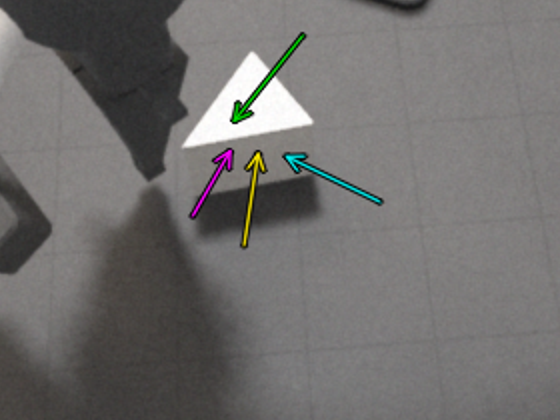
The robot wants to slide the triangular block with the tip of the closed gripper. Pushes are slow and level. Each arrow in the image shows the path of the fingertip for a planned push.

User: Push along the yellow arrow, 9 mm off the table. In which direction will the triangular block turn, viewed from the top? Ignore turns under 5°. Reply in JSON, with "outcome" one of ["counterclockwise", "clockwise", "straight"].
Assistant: {"outcome": "straight"}
